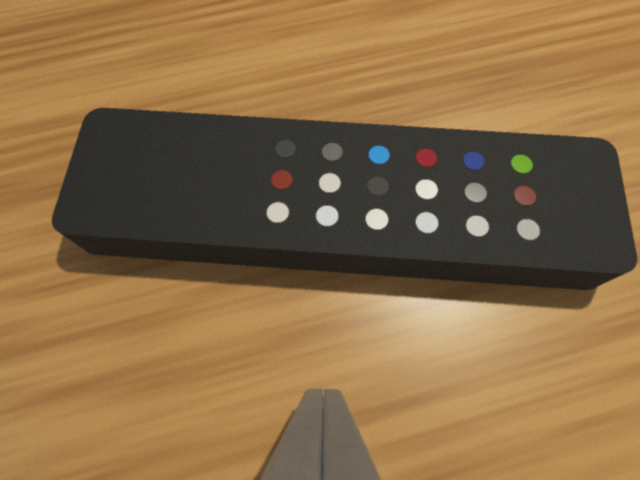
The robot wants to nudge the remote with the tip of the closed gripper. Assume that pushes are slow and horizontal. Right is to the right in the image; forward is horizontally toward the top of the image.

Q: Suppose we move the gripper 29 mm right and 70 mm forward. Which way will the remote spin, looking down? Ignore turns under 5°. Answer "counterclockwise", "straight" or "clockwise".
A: counterclockwise

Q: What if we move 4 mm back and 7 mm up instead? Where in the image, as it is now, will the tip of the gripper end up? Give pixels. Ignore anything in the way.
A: [323, 408]

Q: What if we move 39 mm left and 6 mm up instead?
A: [184, 393]
